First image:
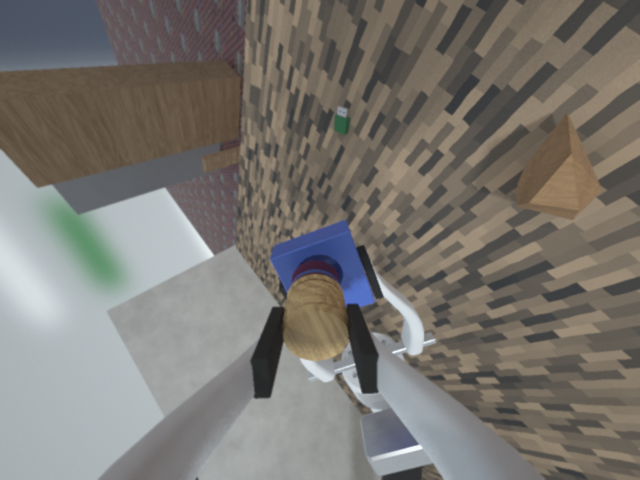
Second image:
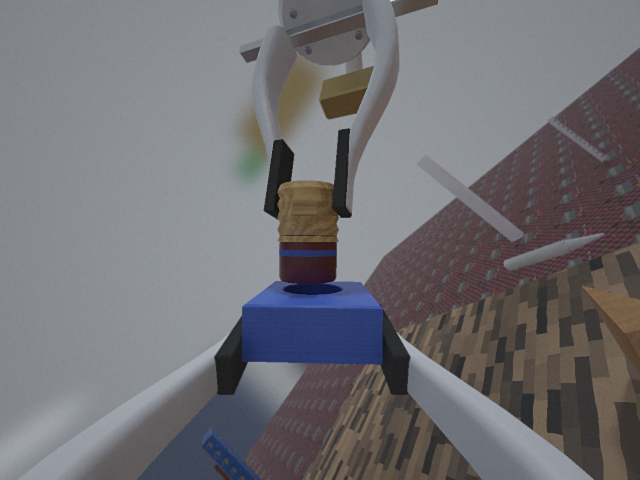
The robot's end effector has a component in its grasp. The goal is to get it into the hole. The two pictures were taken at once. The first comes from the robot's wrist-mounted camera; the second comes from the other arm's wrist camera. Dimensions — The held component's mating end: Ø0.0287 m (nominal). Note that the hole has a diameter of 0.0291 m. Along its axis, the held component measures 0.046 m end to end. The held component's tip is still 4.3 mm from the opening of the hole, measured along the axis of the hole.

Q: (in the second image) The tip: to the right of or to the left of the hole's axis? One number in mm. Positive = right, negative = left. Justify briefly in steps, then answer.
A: Tip at (308,279), hole at (312,288)
Gap along the axis ≈ 4.3 mm
Pushed straight in, it lands at (307,287)
Its miss has a component of 4.8 px left
Scale that way ≈ 2.01 px/mm
Offset = 4.8 / 2.01 = 2.4 mm
So: -2.4

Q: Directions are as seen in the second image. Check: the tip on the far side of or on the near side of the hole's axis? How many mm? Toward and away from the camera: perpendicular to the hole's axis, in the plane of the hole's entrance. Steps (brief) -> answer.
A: The second image: tip at (308,279), hole at (312,288)
The first image: tip at (315,280), hole at (319,276)
Let g be the gap along the axis, d the offset away from the second image's camera, and s the offset to the right in the second image
s ≈ -2.4 mm
In the second image it looks 4.4 mm out along the axis: 0.98 g + 0.19 d = 4.4
In the first image it looks 2.3 mm out along the axis: 0.52 g - 0.79 d - 0.33 s = 2.3
Solving: g = 4.3 mm, d = 0.9 mm
So: 0.9 mm to the far side
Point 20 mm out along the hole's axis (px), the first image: (320,295)
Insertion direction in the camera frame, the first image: [-0.02, -0.39, 0.92]
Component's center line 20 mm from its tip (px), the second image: (308,239)
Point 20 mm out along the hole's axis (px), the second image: (313,248)
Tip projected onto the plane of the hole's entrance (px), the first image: (315,276)
